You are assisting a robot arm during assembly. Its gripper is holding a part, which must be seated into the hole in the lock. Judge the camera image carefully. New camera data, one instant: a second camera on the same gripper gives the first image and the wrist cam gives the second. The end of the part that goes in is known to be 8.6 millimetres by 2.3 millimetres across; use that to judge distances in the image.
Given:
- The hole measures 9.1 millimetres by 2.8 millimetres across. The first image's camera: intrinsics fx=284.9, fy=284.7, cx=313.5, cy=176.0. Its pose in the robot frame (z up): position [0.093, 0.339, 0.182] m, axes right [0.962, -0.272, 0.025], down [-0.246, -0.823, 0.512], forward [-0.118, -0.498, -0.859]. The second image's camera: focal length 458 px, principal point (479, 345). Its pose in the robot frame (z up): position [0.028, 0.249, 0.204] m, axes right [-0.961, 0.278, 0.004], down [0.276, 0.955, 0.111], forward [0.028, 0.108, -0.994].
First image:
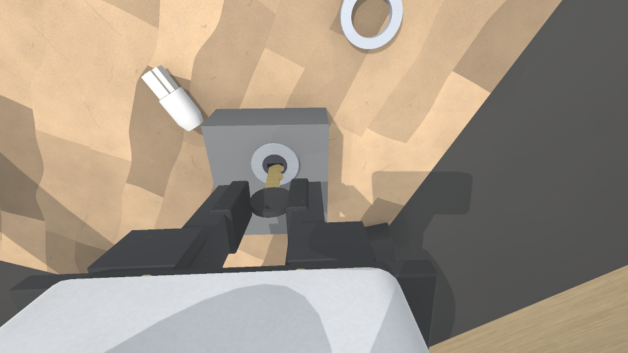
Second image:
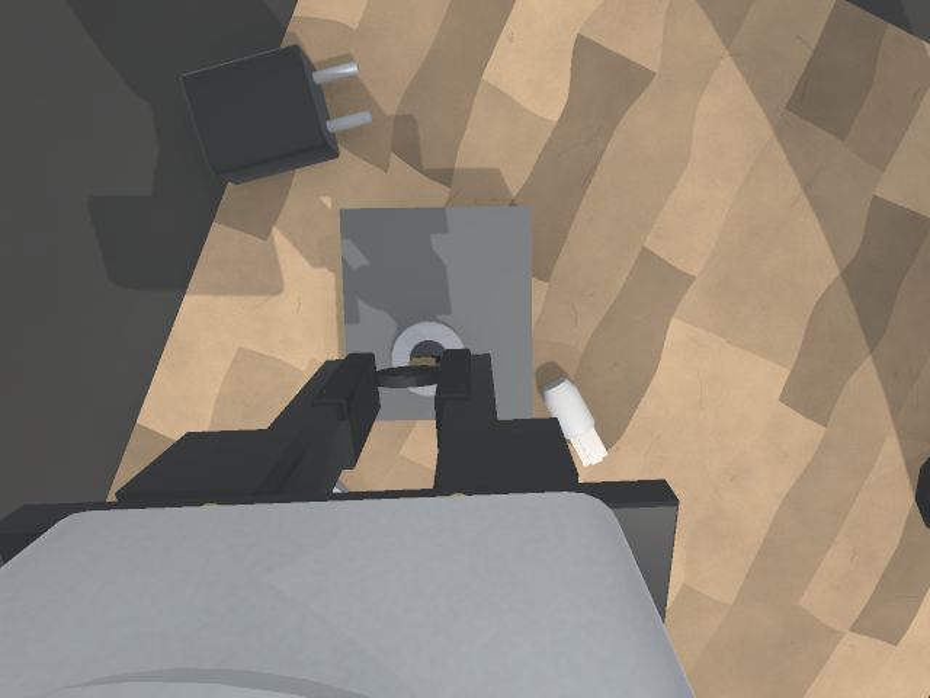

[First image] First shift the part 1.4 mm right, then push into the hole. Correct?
No. That move goes the wrong way. Move the part 1.4 mm left. Then guide it straight in.
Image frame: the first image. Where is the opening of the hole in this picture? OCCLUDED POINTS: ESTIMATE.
(274, 165)
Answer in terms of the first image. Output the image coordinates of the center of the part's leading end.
(277, 166)
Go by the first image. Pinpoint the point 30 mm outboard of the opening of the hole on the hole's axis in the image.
(269, 194)
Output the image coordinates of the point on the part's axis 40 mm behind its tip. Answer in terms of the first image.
(270, 208)
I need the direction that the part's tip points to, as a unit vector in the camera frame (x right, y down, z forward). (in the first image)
[-0.03, -0.52, 0.85]
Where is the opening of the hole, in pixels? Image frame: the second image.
(428, 359)
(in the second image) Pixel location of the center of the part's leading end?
(424, 360)
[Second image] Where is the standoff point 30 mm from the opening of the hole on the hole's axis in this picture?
(418, 373)
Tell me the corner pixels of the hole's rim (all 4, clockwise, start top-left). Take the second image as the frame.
(416, 355), (440, 355), (441, 363), (416, 363)
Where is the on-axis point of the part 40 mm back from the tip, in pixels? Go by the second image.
(407, 379)
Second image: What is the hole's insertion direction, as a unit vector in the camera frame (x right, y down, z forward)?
[0.00, -0.11, 0.99]
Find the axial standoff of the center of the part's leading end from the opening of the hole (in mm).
1.1 mm
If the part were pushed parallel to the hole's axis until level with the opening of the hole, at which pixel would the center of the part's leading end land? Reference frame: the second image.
(424, 359)
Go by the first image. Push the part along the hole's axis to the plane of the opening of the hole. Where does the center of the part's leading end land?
(277, 165)
